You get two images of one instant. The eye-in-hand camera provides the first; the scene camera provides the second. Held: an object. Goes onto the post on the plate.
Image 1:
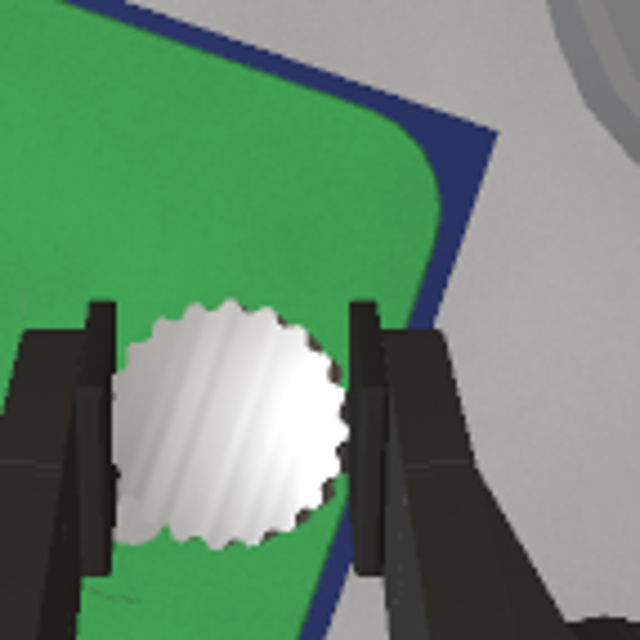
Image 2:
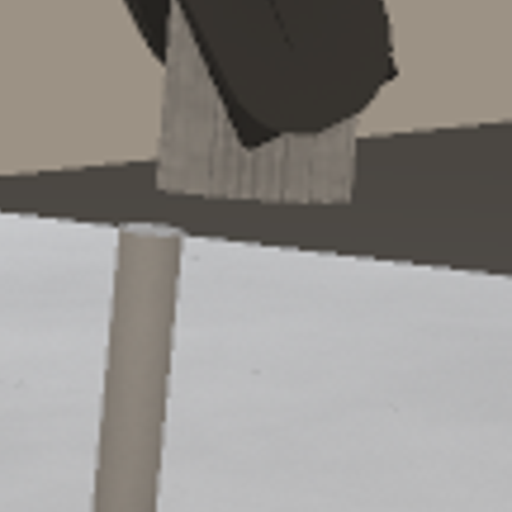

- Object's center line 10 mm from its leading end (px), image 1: x=236, y=426
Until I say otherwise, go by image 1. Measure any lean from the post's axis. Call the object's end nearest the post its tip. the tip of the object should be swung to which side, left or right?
left
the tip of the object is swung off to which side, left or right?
right
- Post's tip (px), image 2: x=151, y=229
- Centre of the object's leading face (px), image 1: x=247, y=427
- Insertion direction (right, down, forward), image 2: [-0.11, 0.99, 0.08]
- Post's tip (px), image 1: x=132, y=508
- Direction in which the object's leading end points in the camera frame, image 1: [0.09, 0.20, 0.97]
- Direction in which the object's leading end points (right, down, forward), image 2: [-0.08, 1.00, -0.01]
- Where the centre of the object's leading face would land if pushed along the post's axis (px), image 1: x=247, y=427
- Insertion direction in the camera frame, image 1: [0.00, 0.20, 0.98]
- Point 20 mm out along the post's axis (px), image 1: x=119, y=517
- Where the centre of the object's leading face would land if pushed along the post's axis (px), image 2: x=247, y=252
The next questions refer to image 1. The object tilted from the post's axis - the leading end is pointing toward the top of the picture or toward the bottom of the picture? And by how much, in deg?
0°
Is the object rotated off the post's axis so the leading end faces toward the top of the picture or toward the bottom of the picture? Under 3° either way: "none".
none
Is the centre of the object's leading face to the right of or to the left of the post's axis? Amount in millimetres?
Right, 9.7 mm
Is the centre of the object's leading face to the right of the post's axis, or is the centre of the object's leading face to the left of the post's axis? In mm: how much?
Right, 9.7 mm
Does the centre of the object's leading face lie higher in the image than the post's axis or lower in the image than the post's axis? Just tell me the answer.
Higher
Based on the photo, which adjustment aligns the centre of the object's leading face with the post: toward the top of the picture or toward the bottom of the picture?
Down
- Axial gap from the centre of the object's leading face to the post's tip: 5.6 mm
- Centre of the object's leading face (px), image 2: x=253, y=193
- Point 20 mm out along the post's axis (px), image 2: x=171, y=23
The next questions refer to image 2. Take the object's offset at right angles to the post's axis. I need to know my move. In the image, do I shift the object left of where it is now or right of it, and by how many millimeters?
Left of it, 9.3 mm
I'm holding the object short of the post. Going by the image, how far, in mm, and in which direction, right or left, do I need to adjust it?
9.3 mm, left
